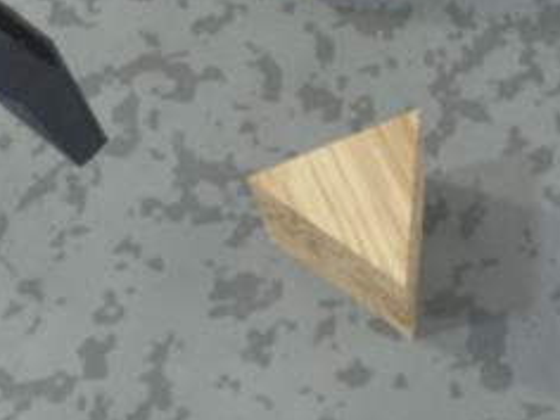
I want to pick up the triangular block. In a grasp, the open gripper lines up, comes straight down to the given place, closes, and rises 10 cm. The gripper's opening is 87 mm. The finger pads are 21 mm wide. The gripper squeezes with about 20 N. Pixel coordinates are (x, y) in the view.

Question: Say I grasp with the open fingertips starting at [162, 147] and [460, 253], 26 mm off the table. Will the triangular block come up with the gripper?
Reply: Yes
